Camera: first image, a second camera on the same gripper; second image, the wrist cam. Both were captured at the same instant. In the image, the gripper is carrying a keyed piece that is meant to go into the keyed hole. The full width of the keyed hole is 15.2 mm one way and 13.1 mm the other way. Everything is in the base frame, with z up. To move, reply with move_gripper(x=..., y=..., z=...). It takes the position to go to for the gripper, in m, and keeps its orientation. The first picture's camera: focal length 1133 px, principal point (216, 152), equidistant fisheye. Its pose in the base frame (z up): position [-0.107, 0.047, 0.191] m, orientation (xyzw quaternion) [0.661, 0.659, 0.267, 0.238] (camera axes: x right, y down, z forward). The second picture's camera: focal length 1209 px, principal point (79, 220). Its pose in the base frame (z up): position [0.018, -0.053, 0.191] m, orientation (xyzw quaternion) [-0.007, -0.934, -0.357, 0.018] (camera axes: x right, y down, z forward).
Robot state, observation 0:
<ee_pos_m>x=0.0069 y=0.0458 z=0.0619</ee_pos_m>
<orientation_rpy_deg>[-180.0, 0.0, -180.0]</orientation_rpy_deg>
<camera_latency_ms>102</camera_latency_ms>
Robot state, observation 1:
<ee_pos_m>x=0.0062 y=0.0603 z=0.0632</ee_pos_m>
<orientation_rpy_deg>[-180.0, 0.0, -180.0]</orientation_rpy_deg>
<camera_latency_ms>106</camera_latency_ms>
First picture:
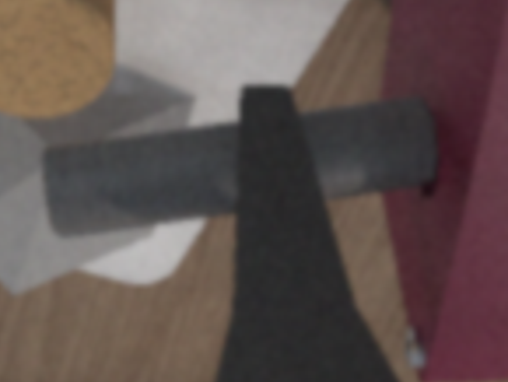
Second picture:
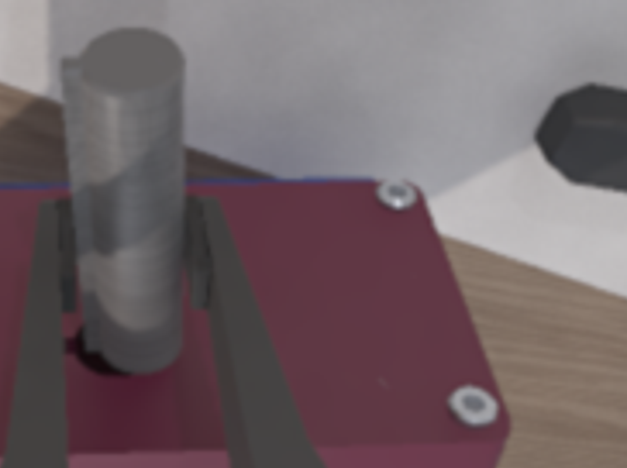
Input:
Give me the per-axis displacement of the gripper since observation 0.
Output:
x=-0.0007 y=0.0145 z=0.0013
